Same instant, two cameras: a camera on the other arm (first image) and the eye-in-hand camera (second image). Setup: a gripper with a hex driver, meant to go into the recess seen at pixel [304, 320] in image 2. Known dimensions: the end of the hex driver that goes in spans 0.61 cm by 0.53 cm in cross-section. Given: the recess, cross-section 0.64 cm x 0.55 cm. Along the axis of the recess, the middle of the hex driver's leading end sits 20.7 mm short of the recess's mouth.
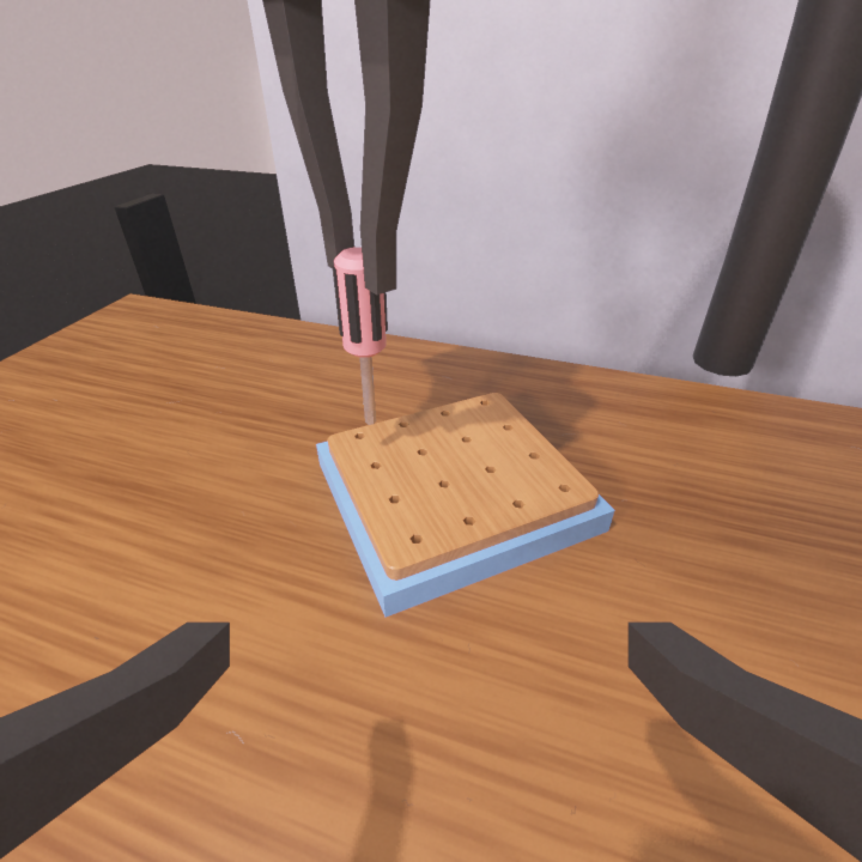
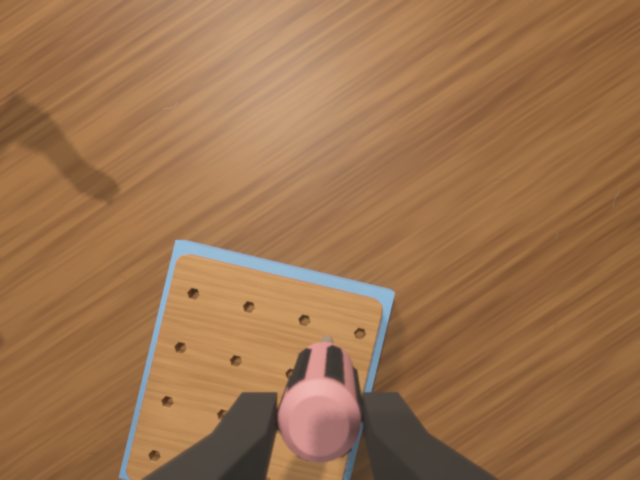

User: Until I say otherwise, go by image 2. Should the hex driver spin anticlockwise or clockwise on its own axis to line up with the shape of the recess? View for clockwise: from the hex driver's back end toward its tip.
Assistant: Clockwise
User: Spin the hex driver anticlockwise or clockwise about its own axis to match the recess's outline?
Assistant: Clockwise
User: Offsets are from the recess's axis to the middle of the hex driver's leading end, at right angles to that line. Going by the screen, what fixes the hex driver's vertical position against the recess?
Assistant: Bring it higher
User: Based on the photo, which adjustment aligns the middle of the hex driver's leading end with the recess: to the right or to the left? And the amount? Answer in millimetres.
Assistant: Left, 11.2 mm
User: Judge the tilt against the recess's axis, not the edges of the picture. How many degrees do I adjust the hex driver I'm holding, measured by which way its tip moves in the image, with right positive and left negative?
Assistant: -2.2°
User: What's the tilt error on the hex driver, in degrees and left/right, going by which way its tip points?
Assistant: 2.2° right
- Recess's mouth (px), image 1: x=375, y=465
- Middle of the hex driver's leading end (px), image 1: x=370, y=422
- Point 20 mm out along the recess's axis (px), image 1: x=373, y=437
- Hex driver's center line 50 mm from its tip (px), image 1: x=364, y=342
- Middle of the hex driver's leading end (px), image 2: x=327, y=341
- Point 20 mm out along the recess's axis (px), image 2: x=302, y=328
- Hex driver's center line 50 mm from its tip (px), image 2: x=324, y=373
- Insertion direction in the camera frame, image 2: [0.00, 0.00, 1.00]
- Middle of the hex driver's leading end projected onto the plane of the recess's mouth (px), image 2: x=326, y=331
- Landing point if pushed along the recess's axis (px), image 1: x=373, y=451
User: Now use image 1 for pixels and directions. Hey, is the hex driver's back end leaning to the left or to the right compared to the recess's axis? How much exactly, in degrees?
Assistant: Right, 0.6 deg
